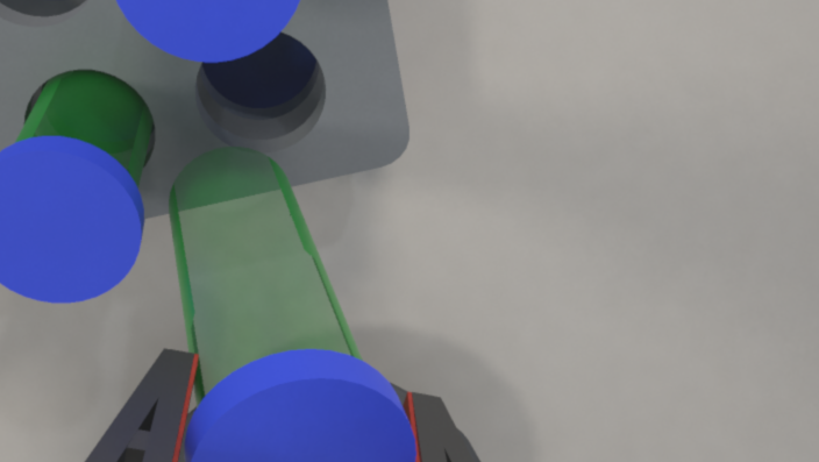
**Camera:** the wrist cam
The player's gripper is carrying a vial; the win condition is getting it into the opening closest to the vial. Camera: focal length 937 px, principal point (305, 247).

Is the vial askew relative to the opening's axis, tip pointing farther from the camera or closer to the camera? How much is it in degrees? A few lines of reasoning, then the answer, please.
If it were straight, the vial would be seen about 27° from end-on
It's seen about 27° from end-on
Its rear end leans 27 - 27 = 0°
Answer: 0 degrees
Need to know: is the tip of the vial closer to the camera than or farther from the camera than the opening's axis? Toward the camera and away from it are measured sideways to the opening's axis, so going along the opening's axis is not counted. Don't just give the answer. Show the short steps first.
Tip at (230, 201), opening at (260, 93)
Gap along the axis ≈ 18.4 mm
Pushed straight in, it lands at (231, 162)
Its miss has a component of 69.7 px farther from the camera
Scale that way ≈ 4.48 px/mm
Offset = 69.7 / 4.48 = 15.6 mm
Answer: Farther
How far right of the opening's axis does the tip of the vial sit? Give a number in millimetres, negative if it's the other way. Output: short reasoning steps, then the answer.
Tip at (230, 201), opening at (260, 93)
Gap along the axis ≈ 18.4 mm
Pushed straight in, it lands at (231, 162)
Its miss has a component of 29.5 px left
Scale that way ≈ 4.82 px/mm
Offset = 29.5 / 4.82 = 6.1 mm
Answer: -6.1
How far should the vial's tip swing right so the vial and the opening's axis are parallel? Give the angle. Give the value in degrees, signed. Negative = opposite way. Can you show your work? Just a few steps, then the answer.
Tip at (230, 201)
50 mm back along its center line: (270, 349)
If it were straight, that would be at (226, 353)
The difference has a component of 44.6 px right
At about 6.73 px/mm, that's 44.6 / 6.73 = 6.6 mm
Its rear end leans asin(6.6 / 50) = 8° that way, so its tip points left
Answer: 8
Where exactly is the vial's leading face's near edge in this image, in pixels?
(229, 150)
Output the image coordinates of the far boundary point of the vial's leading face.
(231, 250)
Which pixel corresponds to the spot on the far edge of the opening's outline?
(260, 153)
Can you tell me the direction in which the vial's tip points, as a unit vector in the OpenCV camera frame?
[-0.19, -0.48, 0.86]
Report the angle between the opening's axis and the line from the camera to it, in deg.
20 degrees
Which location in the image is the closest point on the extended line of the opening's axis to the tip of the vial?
(262, 127)
